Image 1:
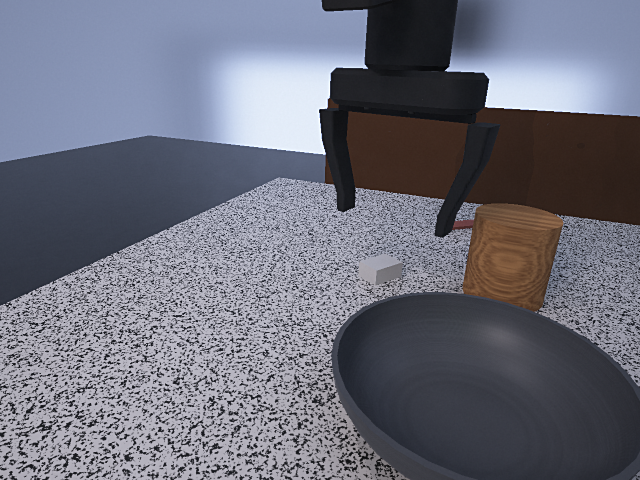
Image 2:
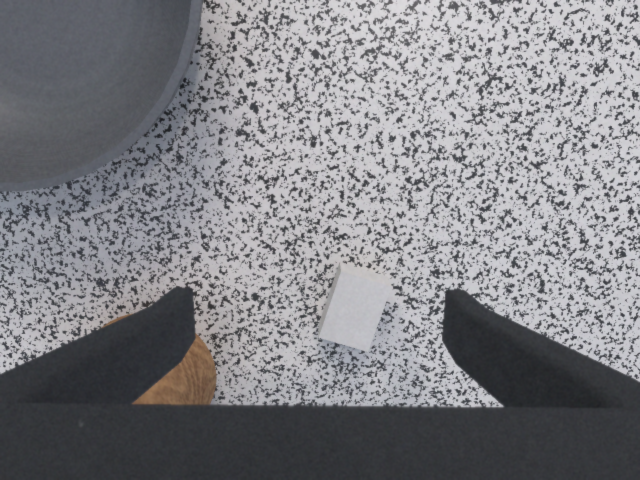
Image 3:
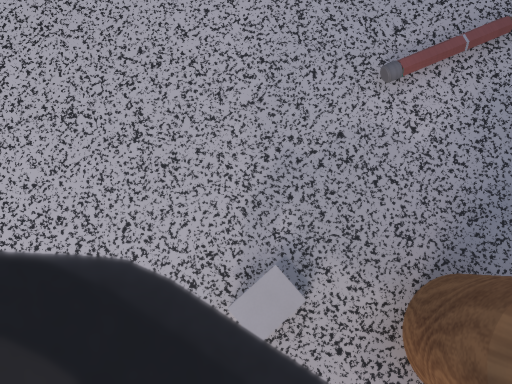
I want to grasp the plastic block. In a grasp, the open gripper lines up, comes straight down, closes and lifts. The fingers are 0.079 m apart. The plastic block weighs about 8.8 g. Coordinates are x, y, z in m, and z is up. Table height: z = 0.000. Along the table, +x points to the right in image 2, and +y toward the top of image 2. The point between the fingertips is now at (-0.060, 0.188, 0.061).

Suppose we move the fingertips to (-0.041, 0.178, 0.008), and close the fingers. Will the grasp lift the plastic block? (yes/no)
yes

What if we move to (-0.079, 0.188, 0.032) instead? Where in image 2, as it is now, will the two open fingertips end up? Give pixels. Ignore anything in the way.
(165, 284) and (375, 286)

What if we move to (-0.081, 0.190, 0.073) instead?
(111, 324) and (382, 327)

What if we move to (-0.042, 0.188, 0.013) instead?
(267, 269) and (457, 271)
